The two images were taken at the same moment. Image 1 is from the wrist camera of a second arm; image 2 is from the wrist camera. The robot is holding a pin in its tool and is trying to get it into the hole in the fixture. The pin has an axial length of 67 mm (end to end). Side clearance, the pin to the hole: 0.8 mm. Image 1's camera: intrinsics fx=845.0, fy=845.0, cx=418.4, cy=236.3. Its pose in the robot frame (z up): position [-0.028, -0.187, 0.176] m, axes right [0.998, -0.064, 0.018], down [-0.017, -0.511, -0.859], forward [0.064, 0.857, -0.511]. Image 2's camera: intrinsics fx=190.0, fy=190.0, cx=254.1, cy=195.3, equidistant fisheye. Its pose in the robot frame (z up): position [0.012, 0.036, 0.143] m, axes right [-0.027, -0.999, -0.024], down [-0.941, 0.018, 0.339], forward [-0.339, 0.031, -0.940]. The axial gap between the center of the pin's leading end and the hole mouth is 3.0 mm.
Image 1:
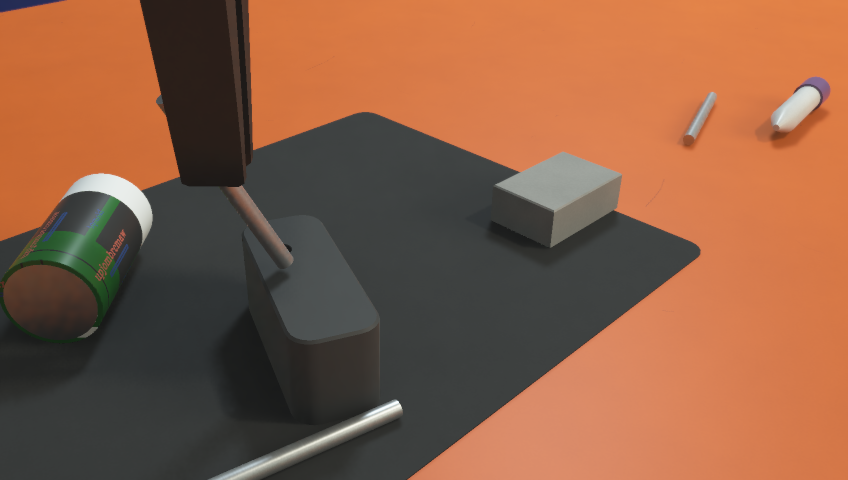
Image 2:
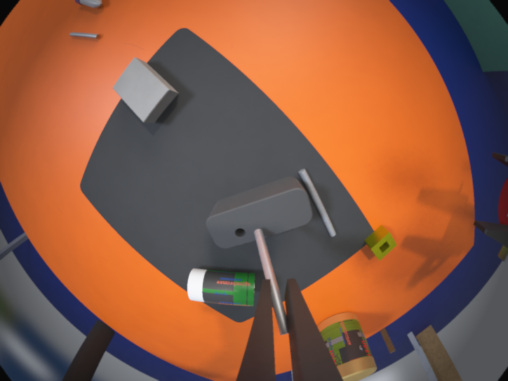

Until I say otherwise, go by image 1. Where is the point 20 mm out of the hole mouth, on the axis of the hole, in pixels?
(276, 195)

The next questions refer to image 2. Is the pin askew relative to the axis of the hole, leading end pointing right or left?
left

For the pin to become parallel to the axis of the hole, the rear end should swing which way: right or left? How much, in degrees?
left, 14.6 deg

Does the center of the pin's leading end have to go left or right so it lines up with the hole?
left

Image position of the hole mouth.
(240, 233)

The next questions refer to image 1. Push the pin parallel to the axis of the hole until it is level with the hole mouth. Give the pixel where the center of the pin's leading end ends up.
(286, 270)

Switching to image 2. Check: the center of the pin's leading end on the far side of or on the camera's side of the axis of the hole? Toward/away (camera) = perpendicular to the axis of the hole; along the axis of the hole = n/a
camera's side

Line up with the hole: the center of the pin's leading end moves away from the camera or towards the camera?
away

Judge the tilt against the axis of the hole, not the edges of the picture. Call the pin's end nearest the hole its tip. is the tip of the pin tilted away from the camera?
no

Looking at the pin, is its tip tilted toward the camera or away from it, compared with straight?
toward

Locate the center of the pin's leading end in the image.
(258, 231)

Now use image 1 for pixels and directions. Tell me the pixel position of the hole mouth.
(280, 249)

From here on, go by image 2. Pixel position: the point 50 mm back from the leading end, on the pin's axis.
(277, 304)

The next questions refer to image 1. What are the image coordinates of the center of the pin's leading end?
(285, 262)

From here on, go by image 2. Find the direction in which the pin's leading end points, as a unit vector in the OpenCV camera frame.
[-0.20, -0.67, 0.72]

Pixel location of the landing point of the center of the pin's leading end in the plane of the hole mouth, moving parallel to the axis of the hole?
(258, 229)

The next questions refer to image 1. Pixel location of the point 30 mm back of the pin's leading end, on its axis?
(237, 195)

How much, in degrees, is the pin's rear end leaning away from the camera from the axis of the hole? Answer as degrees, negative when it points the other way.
-10.2

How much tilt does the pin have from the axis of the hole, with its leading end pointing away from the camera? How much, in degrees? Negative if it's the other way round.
10.2
